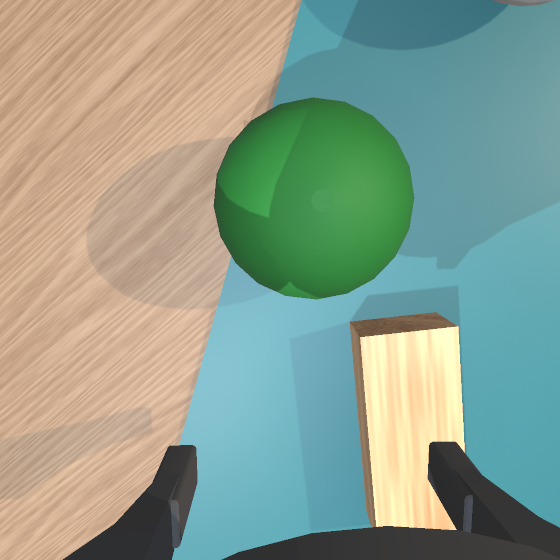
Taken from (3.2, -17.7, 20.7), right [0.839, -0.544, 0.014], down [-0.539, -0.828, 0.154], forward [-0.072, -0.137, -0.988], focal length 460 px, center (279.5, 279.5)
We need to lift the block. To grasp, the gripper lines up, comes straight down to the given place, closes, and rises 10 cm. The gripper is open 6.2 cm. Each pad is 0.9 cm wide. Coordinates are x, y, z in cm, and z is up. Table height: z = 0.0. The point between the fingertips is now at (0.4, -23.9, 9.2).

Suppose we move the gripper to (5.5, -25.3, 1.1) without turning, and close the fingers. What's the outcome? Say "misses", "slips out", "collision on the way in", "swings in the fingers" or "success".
success

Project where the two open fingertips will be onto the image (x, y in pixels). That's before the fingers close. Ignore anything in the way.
(341, 325) and (481, 324)
